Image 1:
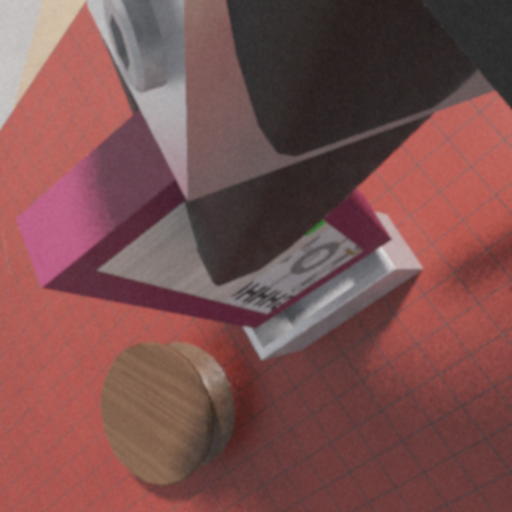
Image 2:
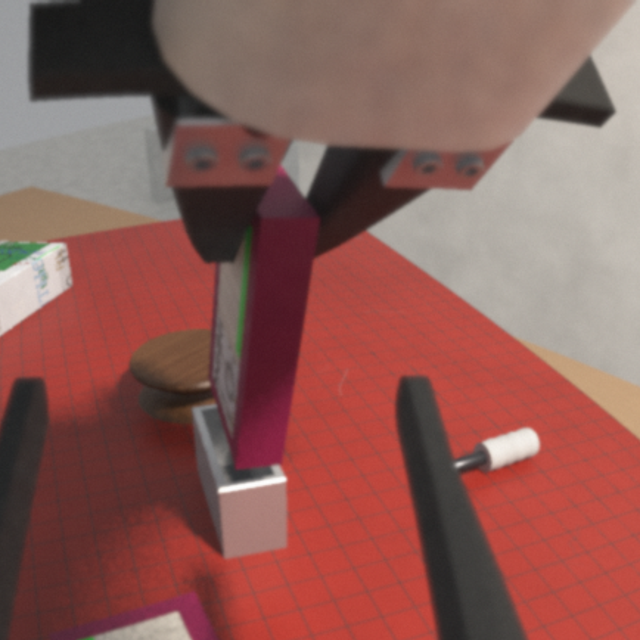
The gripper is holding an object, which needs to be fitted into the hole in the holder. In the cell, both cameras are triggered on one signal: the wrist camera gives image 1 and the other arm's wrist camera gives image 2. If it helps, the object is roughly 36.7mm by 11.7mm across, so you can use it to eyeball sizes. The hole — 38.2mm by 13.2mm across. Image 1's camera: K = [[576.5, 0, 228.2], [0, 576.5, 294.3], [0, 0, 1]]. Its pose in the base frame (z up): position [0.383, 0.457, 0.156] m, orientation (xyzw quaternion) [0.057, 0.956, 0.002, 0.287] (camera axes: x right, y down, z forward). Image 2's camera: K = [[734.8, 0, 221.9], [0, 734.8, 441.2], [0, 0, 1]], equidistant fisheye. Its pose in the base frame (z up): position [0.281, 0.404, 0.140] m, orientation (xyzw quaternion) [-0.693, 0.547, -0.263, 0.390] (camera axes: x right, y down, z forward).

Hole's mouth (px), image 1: [304, 287]
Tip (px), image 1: [308, 264]
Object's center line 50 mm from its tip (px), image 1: [193, 205]
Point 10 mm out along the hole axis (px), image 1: [286, 288]
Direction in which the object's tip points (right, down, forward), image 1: [0.47, 0.13, 0.87]
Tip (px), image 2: [242, 419]
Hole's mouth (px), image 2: [235, 440]
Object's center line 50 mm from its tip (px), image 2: [260, 249]
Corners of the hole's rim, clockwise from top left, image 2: [200, 410], [243, 403], [275, 475], [226, 483]
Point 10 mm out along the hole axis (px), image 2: [233, 410]
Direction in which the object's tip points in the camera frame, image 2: [-0.06, 0.74, 0.67]
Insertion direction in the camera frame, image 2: [0.06, 0.83, 0.56]
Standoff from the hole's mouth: 12.2 mm
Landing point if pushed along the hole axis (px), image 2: [244, 456]
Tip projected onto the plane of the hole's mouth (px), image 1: [330, 265]
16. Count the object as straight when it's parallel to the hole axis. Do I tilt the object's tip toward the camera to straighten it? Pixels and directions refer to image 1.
Yes.
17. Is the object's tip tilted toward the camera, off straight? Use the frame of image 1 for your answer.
No.
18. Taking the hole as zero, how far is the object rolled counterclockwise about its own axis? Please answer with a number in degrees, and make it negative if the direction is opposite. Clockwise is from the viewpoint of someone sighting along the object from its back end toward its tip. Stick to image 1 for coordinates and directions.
0.0
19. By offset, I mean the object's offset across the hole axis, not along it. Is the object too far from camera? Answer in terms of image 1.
No
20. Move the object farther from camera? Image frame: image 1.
Yes
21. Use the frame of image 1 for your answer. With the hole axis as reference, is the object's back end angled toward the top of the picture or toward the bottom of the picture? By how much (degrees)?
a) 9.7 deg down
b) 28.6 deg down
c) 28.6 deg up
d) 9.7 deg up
d
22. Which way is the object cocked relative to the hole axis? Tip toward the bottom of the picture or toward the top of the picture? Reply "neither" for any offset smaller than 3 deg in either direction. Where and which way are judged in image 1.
Down
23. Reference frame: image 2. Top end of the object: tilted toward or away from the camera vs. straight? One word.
toward
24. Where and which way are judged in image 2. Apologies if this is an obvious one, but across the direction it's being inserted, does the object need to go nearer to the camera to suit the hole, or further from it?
further
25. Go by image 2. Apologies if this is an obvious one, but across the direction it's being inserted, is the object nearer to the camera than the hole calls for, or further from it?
nearer
